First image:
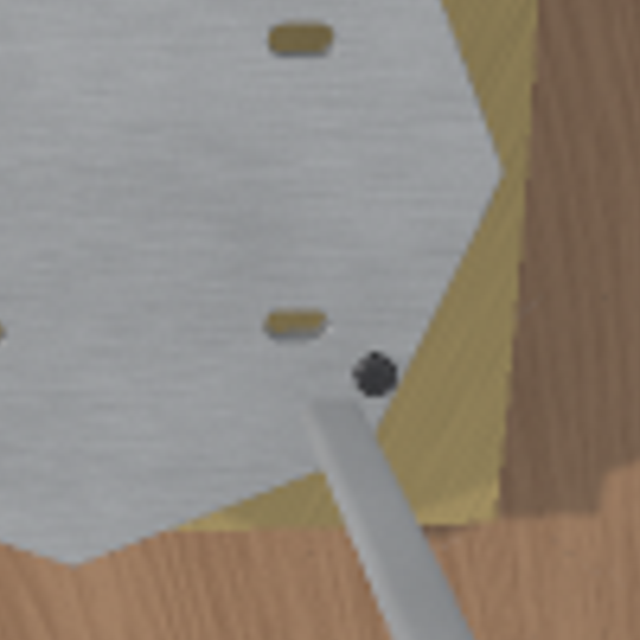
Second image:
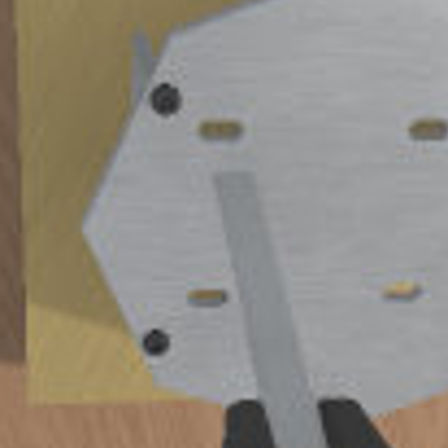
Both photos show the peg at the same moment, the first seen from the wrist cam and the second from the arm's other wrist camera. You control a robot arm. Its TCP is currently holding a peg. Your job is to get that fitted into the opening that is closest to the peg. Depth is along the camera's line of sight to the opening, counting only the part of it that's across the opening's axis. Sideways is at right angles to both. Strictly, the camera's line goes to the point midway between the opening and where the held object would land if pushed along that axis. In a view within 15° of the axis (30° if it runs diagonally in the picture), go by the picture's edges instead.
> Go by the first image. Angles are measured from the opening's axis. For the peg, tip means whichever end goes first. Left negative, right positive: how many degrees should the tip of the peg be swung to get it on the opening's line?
3°

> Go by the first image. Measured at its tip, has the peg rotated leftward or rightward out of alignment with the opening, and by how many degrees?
Leftward, 3°

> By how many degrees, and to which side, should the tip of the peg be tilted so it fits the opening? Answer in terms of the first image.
3° to the right

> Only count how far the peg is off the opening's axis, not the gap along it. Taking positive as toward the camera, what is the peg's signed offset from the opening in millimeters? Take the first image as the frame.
-2.3 mm
